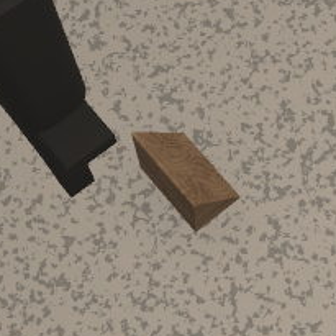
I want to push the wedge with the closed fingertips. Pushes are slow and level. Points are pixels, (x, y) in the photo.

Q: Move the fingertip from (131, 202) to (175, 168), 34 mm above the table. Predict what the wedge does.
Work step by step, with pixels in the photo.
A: In the photo, it goes mostly right.
The center of mass is at (182, 177). Projected to the push's height, it's at (181, 165).
The push's line passes through the center of mass.
Pushing right, through the center of mass, slides it with almost no turn.
Answer: It slides along with almost no turn.
